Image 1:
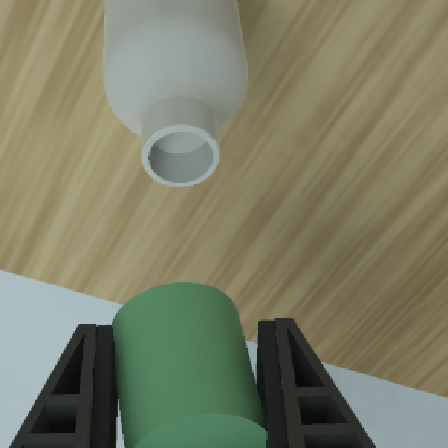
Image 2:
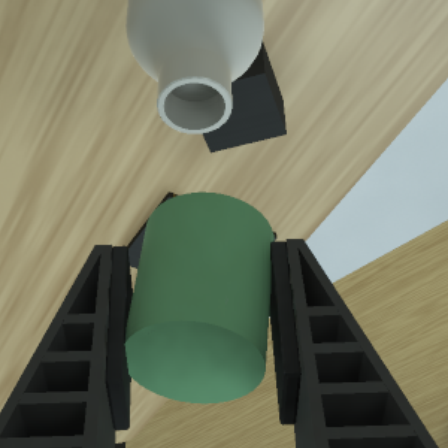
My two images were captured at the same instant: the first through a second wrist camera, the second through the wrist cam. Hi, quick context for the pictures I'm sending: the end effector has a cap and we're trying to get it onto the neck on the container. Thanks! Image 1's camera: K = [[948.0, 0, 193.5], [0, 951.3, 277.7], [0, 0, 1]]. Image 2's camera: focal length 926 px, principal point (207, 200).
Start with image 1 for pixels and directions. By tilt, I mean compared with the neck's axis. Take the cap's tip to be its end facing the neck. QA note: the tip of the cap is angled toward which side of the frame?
Left
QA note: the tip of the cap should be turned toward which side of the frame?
Right
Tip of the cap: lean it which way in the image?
Right
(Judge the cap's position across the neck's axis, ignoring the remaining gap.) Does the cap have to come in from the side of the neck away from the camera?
Yes
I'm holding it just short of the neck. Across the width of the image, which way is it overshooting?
To the left.
